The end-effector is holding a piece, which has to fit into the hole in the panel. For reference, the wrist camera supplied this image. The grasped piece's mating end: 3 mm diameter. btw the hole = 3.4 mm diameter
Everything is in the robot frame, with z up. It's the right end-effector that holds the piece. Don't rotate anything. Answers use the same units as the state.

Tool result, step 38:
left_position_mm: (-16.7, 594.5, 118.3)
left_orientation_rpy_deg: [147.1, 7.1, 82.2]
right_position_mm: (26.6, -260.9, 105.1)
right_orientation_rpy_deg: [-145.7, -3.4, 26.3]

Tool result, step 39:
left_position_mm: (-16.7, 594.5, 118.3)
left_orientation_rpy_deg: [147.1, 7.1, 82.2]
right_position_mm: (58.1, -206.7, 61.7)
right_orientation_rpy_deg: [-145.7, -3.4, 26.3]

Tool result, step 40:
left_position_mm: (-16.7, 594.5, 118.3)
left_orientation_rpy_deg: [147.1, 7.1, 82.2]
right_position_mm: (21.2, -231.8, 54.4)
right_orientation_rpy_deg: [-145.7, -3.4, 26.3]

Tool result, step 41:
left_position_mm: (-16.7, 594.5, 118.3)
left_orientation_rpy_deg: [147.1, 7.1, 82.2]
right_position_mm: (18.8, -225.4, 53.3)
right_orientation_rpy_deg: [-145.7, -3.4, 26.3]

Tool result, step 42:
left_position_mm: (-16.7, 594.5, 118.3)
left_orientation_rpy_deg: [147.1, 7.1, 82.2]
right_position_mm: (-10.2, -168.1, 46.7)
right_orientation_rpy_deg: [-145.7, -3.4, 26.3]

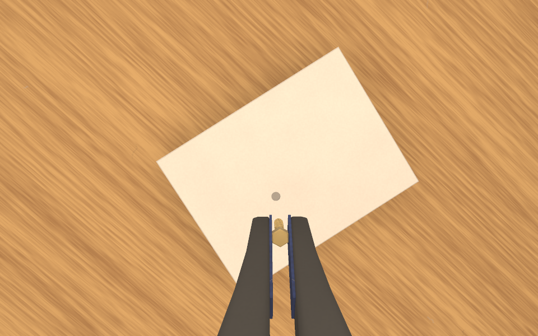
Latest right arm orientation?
[-145.7, -3.4, 26.3]
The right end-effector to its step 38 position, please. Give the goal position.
(26.6, -260.9, 105.1)
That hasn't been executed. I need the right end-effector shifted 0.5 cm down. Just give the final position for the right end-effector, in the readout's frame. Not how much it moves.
(-10.2, -168.1, 41.7)
